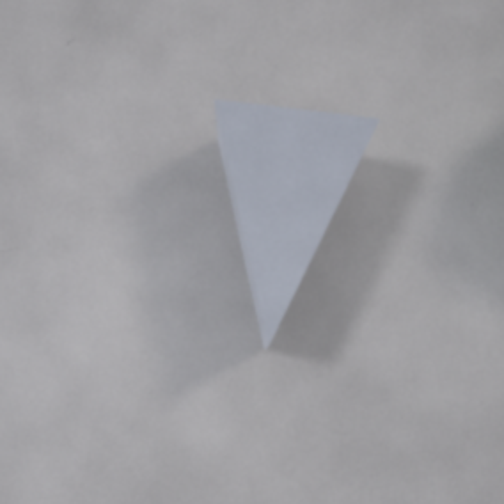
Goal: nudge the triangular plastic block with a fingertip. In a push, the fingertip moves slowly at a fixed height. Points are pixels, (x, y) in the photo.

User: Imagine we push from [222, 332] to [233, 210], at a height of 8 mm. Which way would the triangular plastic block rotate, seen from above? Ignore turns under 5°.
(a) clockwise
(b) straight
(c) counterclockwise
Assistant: b
